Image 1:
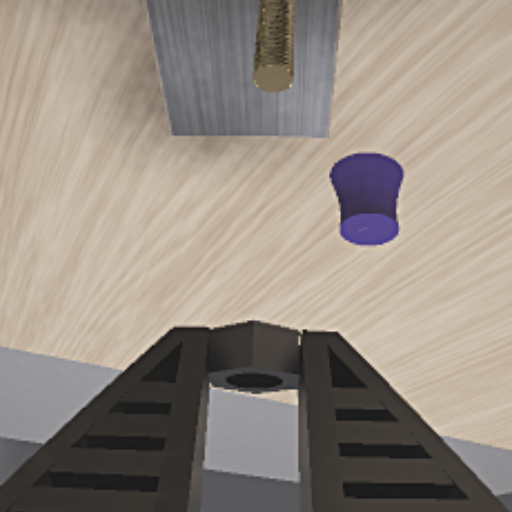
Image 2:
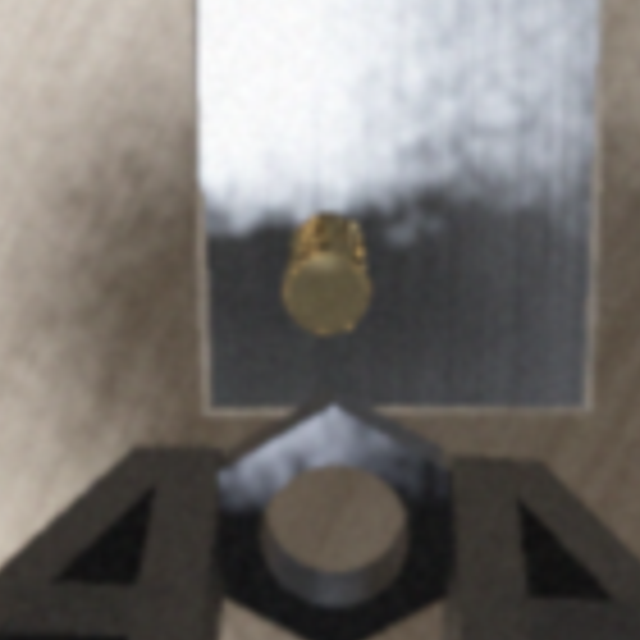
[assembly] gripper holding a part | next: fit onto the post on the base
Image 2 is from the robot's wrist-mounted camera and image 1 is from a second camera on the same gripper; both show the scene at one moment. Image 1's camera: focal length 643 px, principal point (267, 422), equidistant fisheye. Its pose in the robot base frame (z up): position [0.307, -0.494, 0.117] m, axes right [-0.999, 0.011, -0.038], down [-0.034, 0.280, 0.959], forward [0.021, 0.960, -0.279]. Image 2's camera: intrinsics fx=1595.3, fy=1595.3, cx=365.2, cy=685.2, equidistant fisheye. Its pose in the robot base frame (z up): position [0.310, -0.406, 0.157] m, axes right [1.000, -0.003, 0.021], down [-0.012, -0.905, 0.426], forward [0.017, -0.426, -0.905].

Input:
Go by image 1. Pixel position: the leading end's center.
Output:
(255, 336)
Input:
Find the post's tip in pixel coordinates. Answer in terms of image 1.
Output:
(272, 79)
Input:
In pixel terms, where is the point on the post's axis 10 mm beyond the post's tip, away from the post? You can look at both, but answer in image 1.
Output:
(270, 128)
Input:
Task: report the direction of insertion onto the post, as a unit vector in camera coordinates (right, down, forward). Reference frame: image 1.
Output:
[0.04, -0.96, 0.28]
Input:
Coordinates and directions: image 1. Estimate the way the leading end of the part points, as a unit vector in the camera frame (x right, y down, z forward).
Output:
[0.03, -0.98, 0.21]
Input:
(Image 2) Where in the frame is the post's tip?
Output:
(326, 294)
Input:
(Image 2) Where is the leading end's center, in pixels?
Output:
(335, 505)
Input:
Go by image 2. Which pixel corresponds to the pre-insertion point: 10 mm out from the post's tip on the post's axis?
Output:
(326, 324)
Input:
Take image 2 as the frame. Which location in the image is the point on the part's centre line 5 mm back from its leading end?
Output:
(334, 535)
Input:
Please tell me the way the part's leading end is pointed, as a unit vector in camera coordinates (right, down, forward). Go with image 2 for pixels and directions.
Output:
[-0.01, -0.36, 0.93]
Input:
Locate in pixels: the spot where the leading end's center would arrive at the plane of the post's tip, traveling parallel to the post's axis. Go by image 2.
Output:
(333, 315)
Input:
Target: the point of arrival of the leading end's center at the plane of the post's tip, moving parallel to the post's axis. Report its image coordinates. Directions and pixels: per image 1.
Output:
(269, 72)
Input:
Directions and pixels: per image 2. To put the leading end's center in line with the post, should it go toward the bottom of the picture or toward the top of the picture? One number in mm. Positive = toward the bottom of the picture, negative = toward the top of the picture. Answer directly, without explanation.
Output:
-1.5
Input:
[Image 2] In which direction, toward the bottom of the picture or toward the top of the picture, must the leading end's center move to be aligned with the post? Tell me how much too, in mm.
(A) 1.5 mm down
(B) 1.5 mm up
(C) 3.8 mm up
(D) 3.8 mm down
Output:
B
